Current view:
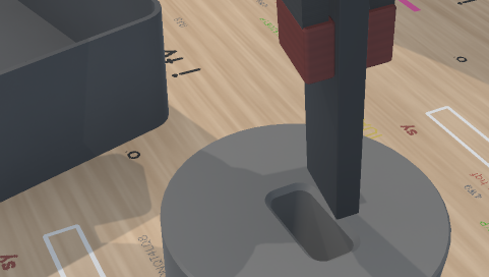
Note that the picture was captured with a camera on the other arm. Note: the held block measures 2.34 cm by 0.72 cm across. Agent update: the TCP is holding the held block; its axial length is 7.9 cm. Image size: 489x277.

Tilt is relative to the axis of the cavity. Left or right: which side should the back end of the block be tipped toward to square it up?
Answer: Right

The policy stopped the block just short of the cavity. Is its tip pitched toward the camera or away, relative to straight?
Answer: Its tip is pitched away from the camera.

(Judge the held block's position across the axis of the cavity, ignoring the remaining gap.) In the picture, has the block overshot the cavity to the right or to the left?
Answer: It has overshot to the right.

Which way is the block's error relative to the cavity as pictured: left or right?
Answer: Right

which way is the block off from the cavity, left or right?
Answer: right

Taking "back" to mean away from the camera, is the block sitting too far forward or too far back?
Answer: too far back

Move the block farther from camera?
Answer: No

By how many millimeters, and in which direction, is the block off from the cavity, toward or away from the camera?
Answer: 3 mm away from the camera

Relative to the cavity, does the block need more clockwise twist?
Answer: No.
